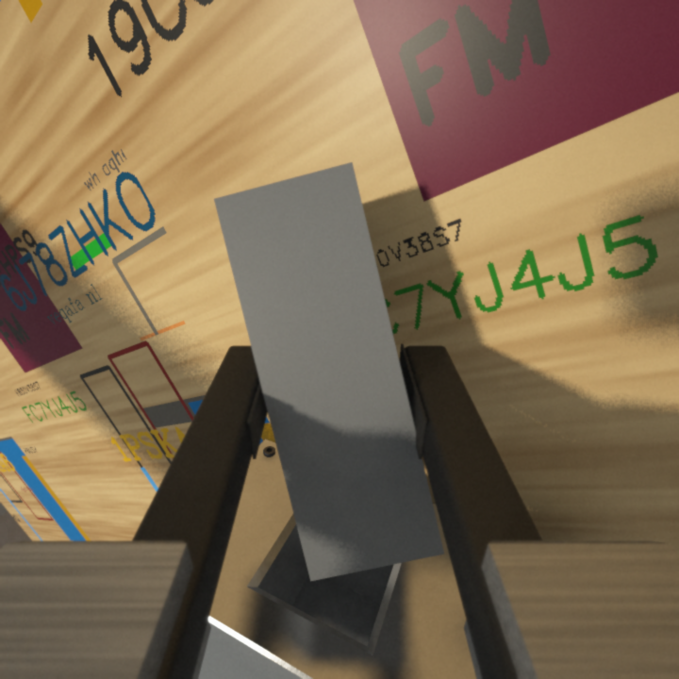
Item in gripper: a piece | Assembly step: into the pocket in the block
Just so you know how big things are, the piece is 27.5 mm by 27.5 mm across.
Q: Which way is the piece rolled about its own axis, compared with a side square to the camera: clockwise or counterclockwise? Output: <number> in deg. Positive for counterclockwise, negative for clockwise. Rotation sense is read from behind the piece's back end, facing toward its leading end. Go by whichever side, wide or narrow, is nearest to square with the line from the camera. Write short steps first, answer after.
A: Across its leading end, its midline runs from (317, 541) to (430, 517)
Square to the camera, that would run from (317, 544) to (429, 515)
So it's rolled about 5° clockwise
Answer: -5
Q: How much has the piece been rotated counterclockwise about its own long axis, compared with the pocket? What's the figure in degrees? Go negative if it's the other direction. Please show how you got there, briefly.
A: Across its leading end, its midline runs from (317, 541) to (430, 517)
Matched to the pocket, that would run from (324, 527) to (430, 532)
So it's rolled about 24° counterclockwise
Answer: 24
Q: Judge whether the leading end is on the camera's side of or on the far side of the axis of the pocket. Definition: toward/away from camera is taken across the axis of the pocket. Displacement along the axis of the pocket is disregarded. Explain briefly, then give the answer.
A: Leading end at (373, 529), pocket at (335, 556)
Gap along the axis ≈ 16.1 mm
Pushed straight in, it lands at (367, 569)
Its miss has a component of 7.8 px towards the camera
Scale that way ≈ 3.79 px/mm
Offset = 7.8 / 3.79 = 2.1 mm
Answer: camera's side
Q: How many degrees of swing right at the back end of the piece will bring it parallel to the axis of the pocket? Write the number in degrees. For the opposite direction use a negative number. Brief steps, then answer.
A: Leading end at (373, 529)
50 mm back along its center line: (323, 324)
If it were straight, that would be at (399, 347)
The difference has a component of 81.3 px left
At about 4.94 px/mm, that's 81.3 / 4.94 = 16.5 mm
Its back end leans asin(16.5 / 50) = 19° that way, so its leading end points right
Answer: 19
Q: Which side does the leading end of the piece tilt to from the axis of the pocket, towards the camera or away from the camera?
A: towards
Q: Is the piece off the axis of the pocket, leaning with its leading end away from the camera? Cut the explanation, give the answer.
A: no
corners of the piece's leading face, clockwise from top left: (322, 512), (420, 491), (444, 554), (310, 581)
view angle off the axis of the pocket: 32°
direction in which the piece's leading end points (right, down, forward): [0.24, 0.97, 0.05]
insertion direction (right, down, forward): [-0.04, 0.87, 0.49]
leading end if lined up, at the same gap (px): (338, 516)
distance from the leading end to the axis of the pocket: 9.0 mm
